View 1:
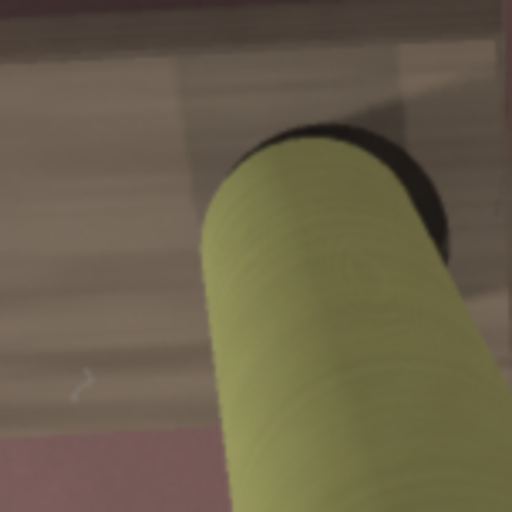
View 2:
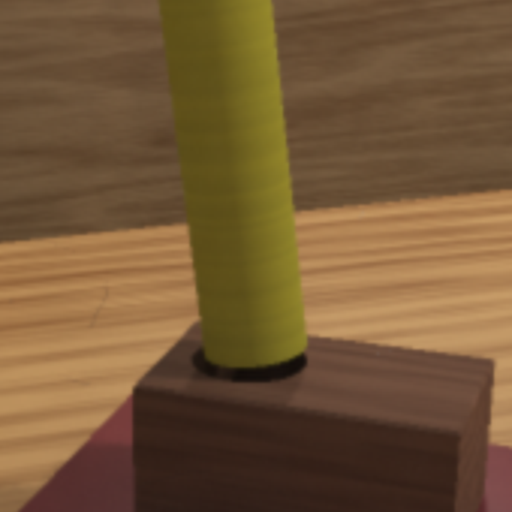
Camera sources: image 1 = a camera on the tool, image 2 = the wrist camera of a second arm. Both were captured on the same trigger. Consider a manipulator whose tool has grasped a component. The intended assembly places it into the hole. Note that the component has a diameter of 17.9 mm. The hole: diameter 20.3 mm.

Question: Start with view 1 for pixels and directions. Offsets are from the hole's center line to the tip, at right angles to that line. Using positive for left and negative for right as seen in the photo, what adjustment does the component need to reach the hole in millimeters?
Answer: -1.3 mm
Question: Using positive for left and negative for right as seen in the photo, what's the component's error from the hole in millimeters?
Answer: +1.3 mm
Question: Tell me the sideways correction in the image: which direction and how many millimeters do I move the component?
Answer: Right, 1.3 mm
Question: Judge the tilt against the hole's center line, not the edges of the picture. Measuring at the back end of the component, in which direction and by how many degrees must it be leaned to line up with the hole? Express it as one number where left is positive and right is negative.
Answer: +7°
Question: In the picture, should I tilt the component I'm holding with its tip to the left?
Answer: No
